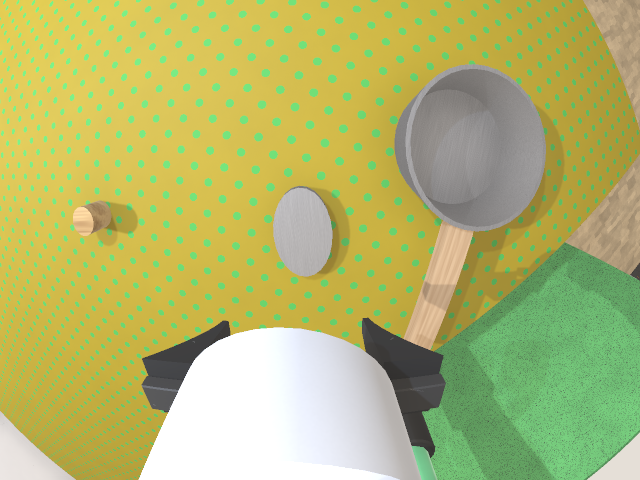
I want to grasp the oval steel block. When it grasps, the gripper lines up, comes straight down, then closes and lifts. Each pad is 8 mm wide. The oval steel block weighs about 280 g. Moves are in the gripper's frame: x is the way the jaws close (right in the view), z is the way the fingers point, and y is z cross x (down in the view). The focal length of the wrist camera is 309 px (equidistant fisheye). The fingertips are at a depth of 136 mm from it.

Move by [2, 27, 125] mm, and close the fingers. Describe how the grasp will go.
It slips out as the fingers close.

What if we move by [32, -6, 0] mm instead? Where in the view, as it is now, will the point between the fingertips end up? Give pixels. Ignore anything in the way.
[365, 312]

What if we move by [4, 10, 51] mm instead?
[306, 295]

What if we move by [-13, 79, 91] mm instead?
[289, 347]

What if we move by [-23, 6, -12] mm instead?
[241, 352]
